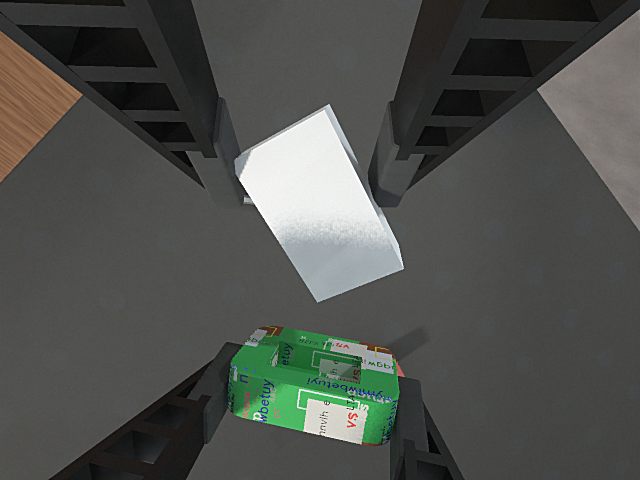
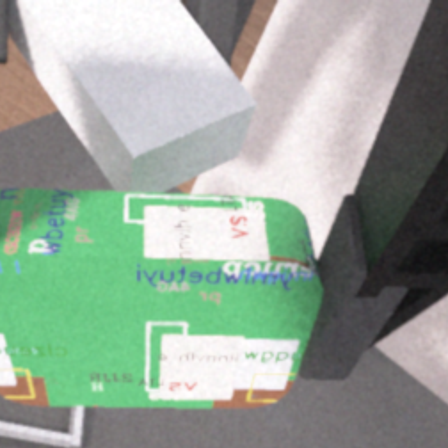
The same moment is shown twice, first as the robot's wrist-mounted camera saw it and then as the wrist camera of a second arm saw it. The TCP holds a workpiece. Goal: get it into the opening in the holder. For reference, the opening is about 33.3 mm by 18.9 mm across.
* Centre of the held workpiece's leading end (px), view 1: (359, 272)
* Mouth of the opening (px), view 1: (316, 360)
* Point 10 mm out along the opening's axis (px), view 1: (319, 335)
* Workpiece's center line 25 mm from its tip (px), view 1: (325, 213)
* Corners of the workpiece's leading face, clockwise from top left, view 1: (322, 276), (398, 244), (404, 268), (317, 302)
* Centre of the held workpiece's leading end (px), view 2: (190, 157)
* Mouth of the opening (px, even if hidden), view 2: (140, 267)
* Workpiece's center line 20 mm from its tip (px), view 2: (142, 90)
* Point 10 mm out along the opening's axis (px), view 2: (141, 232)
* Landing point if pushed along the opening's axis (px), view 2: (197, 270)
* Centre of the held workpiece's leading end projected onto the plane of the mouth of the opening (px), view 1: (344, 366)
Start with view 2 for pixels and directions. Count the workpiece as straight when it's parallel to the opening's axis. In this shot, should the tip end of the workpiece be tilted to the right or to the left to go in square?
It should be tilted to the left.
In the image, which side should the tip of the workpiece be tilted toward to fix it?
Left
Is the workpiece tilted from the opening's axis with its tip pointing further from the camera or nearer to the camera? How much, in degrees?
21.7 deg further
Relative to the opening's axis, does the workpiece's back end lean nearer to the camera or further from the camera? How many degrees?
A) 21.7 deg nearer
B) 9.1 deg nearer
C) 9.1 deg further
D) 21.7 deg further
A
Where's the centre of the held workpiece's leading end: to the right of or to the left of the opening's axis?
Right
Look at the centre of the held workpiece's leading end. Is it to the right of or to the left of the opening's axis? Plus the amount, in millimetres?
10.6 mm right
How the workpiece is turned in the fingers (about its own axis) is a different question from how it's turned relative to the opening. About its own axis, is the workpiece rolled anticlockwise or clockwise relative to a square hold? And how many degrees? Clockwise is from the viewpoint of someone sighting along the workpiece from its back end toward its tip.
8.6 deg clockwise
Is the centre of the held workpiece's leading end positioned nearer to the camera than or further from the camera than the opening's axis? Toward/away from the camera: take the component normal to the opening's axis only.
Further
